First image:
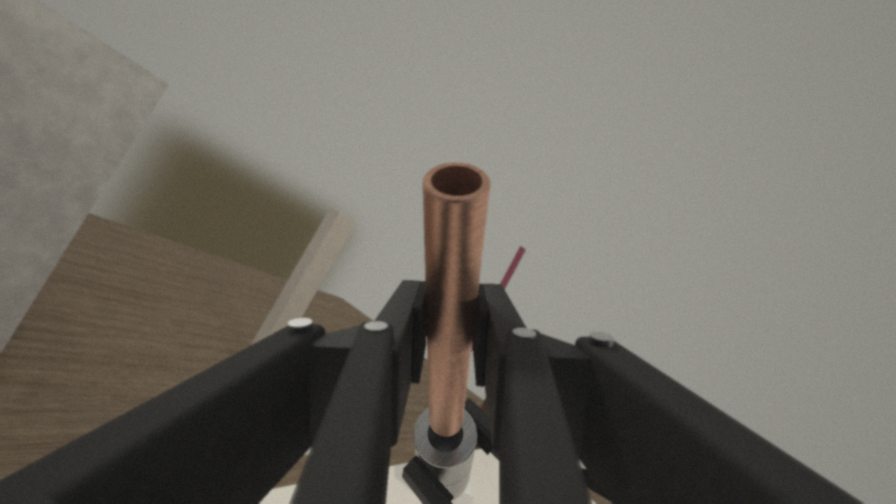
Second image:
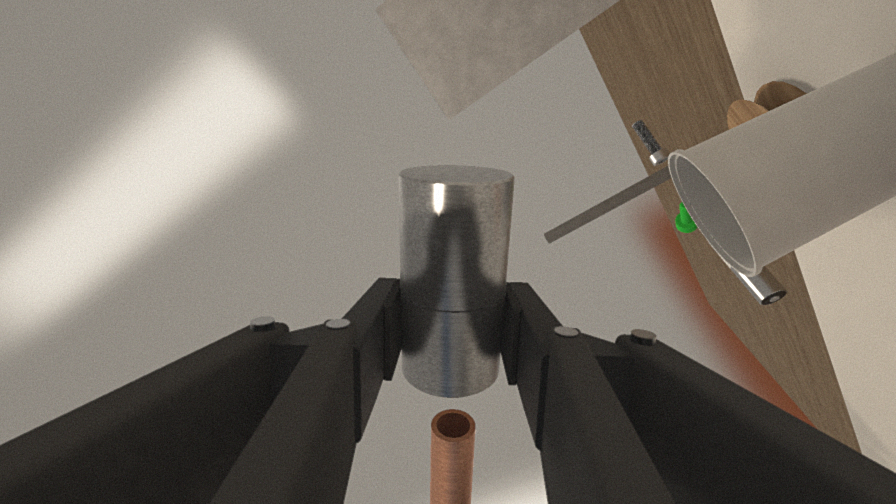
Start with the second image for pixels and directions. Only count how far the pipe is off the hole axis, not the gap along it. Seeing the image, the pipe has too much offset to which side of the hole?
The right
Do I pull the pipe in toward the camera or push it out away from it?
Push it out away from the camera, 1 mm.
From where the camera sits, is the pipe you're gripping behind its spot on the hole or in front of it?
In front
